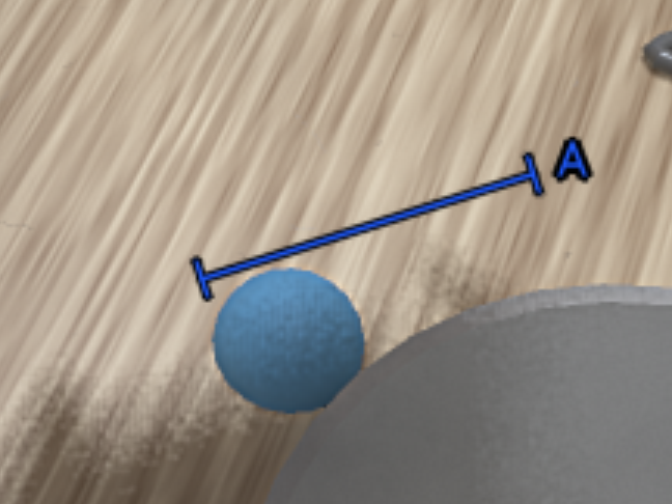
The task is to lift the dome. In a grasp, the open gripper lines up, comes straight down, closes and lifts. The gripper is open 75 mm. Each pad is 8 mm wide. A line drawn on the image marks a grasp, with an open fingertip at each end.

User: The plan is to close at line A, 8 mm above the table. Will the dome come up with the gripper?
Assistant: No
